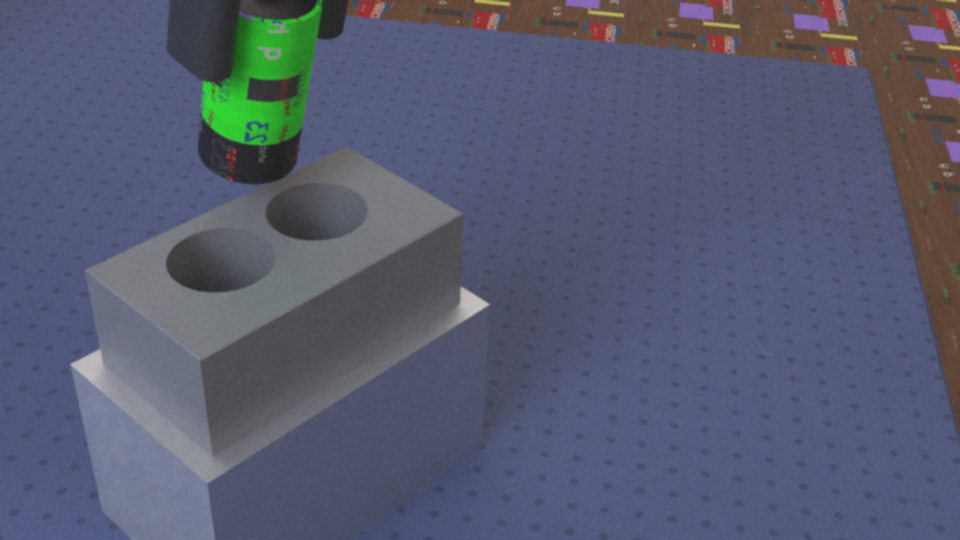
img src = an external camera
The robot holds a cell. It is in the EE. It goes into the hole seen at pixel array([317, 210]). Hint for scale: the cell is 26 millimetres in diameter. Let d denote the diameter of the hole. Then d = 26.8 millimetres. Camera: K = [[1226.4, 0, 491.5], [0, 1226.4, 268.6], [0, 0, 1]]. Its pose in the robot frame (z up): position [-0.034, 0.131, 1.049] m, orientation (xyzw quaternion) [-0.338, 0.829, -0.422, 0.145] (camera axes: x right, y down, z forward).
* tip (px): (247, 153)
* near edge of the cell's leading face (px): (247, 185)
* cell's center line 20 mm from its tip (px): (255, 92)
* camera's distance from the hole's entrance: 32.6 cm
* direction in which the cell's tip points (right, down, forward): [-0.23, 0.71, 0.67]
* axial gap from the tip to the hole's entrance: 9.7 mm
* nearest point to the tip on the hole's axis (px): (315, 179)
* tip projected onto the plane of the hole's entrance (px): (250, 183)
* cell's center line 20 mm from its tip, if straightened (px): (241, 86)

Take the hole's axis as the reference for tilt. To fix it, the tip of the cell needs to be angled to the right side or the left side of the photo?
It needs to be angled to the right side.

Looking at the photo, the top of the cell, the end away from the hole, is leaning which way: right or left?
right

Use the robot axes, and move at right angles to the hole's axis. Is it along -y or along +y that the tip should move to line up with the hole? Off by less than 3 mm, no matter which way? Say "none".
-y

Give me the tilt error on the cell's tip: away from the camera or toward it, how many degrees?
Away from the camera, 8°

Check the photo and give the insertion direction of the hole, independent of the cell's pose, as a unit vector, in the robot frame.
[0.00, 0.00, -1.00]

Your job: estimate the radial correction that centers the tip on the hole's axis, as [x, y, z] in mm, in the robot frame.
[-22.0, -4.6, 0.0]

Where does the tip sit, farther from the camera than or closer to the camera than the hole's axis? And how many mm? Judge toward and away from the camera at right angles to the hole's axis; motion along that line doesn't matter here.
14.8 mm farther
